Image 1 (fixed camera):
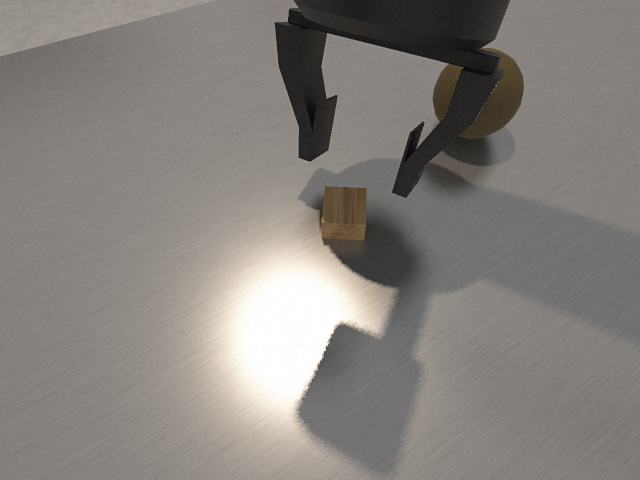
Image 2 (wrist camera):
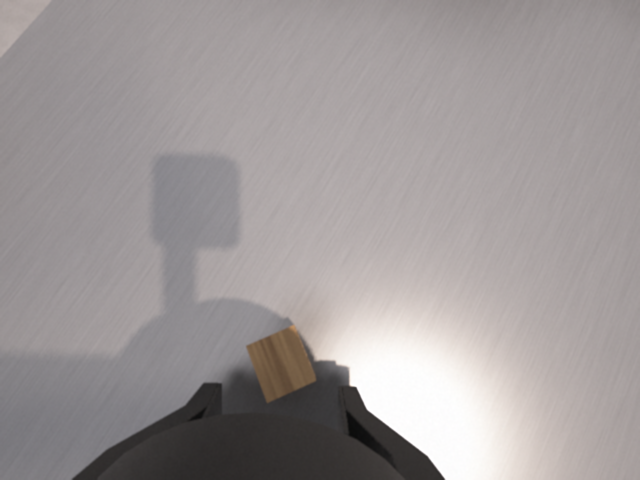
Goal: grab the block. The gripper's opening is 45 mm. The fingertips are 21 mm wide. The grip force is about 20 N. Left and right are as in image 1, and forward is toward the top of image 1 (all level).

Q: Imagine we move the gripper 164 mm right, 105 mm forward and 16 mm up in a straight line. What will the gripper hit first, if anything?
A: The ball
